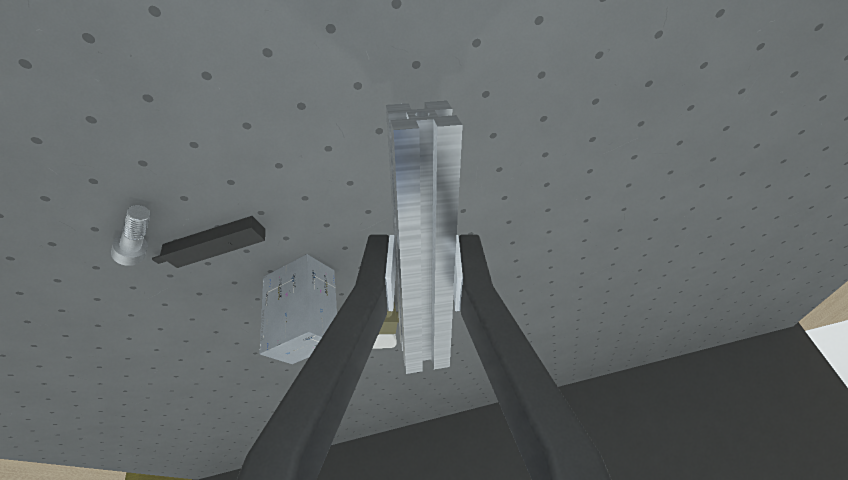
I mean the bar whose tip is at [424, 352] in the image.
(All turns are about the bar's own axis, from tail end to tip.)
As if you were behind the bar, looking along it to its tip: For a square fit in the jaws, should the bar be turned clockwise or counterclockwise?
clockwise
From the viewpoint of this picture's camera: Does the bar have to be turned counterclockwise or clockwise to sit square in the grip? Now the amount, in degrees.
10 degrees clockwise
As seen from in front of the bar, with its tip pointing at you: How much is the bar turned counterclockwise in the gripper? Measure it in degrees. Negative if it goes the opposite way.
-10
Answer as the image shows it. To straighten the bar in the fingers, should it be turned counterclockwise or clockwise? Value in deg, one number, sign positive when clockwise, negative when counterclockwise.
10
